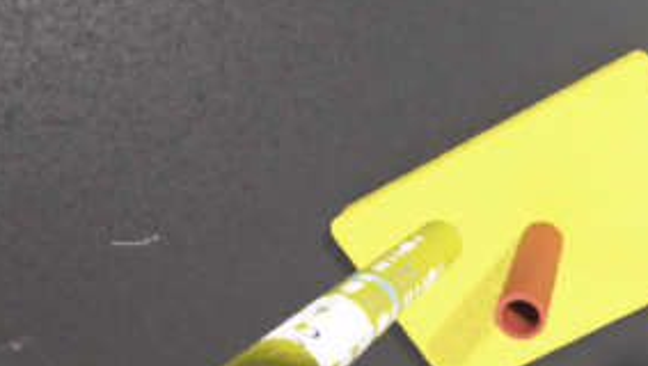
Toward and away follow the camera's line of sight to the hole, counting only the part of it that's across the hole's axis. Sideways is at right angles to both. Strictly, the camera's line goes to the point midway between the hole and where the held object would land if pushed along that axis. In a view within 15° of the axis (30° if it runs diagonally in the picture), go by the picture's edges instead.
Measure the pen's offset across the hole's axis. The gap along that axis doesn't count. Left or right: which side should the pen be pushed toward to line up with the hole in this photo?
right

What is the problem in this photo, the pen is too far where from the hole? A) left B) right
A

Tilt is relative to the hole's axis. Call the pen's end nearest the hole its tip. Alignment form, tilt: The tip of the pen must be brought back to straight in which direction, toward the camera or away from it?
The tip must be brought back 4.8° toward the camera.

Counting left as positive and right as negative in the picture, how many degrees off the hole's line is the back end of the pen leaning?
6.1°

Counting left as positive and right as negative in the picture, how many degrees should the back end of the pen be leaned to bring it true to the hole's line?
-6.1°

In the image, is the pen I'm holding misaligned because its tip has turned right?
Yes

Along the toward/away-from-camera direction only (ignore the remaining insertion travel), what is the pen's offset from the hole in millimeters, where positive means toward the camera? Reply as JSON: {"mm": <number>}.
{"mm": 24}

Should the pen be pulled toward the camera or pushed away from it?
pushed
